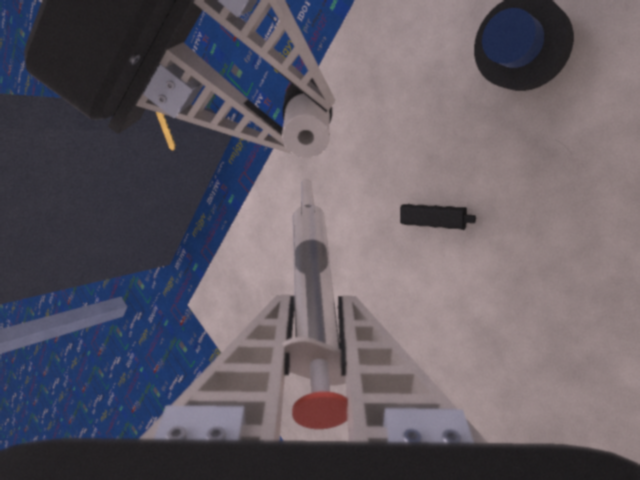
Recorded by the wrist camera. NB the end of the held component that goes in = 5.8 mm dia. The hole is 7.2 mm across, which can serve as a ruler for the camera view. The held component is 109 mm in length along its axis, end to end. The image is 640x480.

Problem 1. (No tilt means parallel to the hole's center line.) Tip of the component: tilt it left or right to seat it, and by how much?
Right by 4°
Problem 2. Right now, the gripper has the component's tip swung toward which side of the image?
Left
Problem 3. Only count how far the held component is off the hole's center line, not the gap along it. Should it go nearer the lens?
Yes
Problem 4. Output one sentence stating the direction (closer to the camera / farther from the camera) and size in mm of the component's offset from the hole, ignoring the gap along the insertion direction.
The component is 15.5 mm farther from the camera.
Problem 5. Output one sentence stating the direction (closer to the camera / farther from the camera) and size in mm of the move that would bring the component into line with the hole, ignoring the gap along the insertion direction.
Move it 15.5 mm closer to the camera.
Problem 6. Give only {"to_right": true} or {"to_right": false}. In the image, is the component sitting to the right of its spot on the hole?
{"to_right": true}
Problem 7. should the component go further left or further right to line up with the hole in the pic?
further left
